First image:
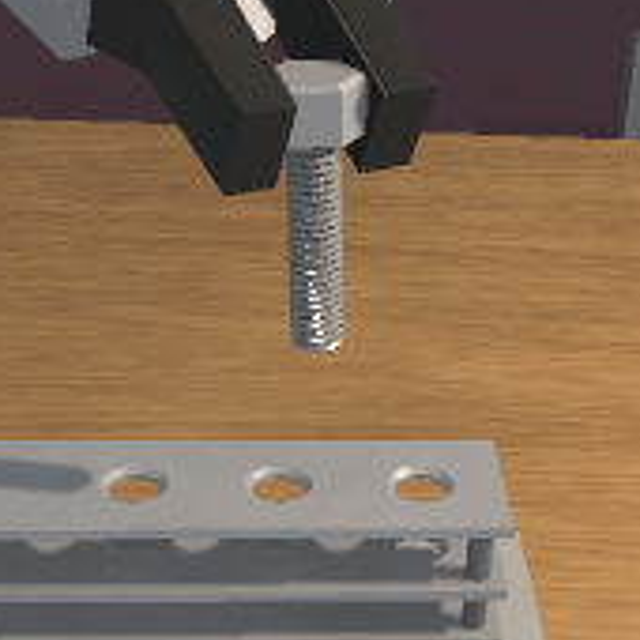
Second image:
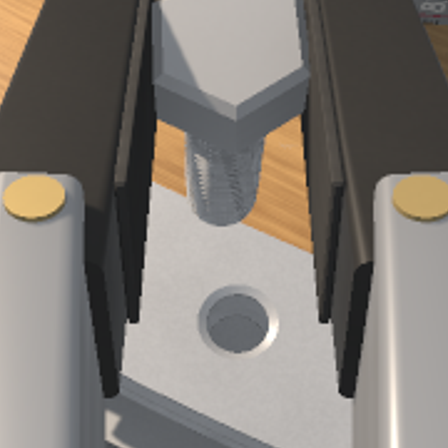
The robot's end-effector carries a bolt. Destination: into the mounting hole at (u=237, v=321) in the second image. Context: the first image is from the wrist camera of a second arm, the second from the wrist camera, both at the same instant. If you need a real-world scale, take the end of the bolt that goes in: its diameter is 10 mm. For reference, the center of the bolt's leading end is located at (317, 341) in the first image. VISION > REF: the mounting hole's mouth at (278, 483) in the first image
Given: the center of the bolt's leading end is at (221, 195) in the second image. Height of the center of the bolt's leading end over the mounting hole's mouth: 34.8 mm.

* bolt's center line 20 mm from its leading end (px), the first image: (315, 235)
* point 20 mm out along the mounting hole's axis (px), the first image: (278, 393)
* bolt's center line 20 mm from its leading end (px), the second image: (224, 141)
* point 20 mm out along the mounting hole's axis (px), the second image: (239, 289)
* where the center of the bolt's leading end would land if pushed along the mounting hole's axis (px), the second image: (221, 267)
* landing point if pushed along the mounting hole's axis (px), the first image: (314, 504)
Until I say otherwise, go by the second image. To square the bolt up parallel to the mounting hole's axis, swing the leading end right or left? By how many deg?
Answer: 1.1° right
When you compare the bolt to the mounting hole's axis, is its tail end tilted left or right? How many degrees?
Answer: 1.1° right
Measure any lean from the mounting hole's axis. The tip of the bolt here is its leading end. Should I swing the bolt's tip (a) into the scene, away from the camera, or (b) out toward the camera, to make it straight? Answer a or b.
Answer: b
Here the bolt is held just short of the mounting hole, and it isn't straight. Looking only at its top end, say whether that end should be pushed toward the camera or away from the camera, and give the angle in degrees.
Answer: Away from the camera, 2.2°
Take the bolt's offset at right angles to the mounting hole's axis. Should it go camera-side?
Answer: Yes.
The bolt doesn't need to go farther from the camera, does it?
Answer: No, it doesn't.
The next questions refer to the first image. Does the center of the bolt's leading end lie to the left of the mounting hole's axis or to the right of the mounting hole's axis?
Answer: right
